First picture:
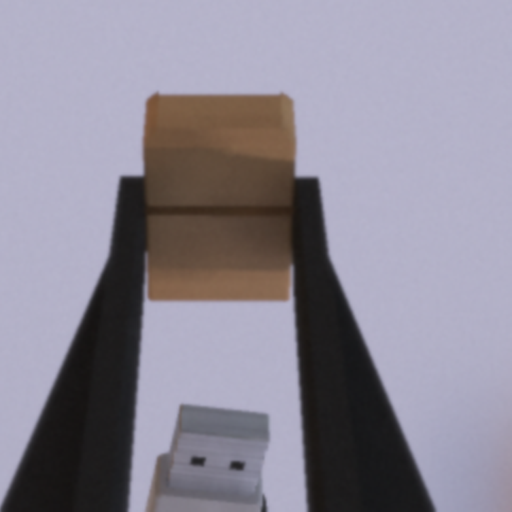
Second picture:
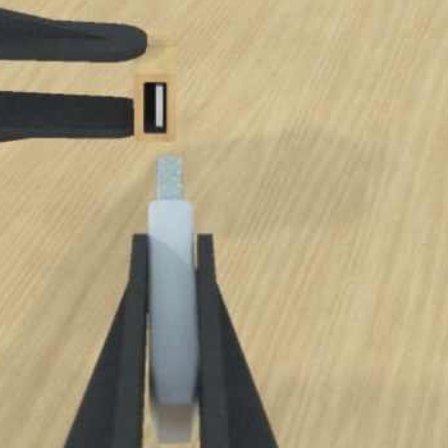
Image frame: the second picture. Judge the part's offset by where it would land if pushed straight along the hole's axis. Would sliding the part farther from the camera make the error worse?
No

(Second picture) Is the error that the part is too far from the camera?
No

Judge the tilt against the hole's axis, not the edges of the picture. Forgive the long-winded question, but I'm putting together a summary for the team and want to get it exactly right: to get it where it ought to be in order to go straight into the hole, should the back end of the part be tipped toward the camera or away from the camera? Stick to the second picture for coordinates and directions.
Toward

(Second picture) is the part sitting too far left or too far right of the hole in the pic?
too far right

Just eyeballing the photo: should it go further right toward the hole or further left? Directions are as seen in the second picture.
It should go further left.

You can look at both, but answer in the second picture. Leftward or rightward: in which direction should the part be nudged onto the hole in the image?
Leftward

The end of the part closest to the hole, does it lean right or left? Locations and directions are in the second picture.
It leans left.

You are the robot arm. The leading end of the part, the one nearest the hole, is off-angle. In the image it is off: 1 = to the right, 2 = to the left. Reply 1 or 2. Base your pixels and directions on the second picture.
2
